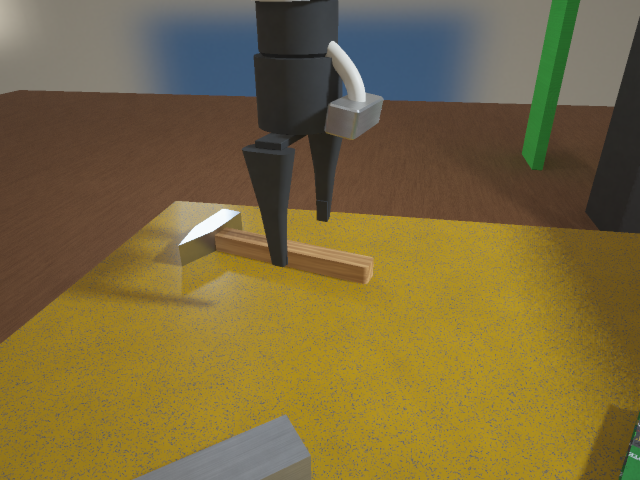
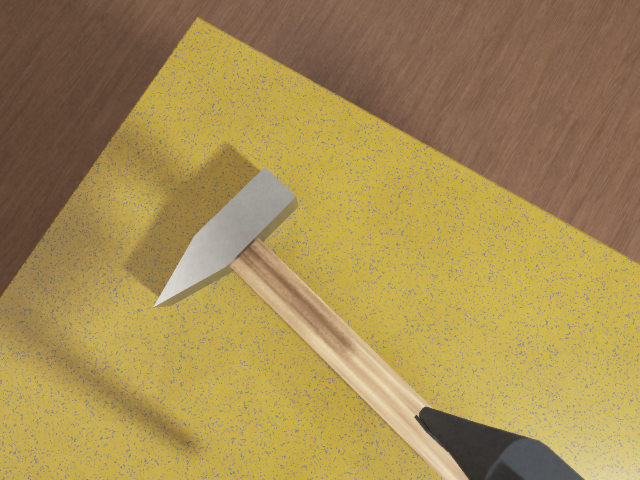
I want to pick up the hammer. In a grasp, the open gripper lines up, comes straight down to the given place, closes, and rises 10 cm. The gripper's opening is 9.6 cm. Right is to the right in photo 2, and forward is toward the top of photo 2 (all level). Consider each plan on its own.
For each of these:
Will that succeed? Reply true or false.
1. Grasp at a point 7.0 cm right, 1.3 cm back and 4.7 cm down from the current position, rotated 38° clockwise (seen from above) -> false
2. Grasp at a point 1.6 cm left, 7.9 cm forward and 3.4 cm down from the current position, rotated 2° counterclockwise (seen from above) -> false
